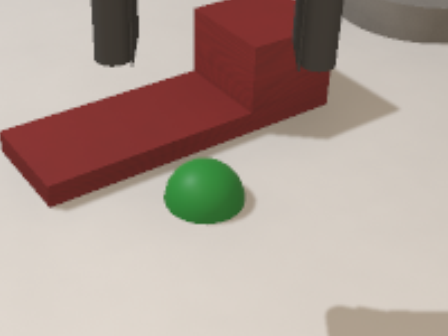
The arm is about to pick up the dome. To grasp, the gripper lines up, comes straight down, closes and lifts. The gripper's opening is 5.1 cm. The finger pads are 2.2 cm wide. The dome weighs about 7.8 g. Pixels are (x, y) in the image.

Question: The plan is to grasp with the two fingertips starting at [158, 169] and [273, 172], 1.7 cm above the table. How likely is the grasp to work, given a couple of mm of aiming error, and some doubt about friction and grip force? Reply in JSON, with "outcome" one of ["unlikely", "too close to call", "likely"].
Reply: {"outcome": "unlikely"}
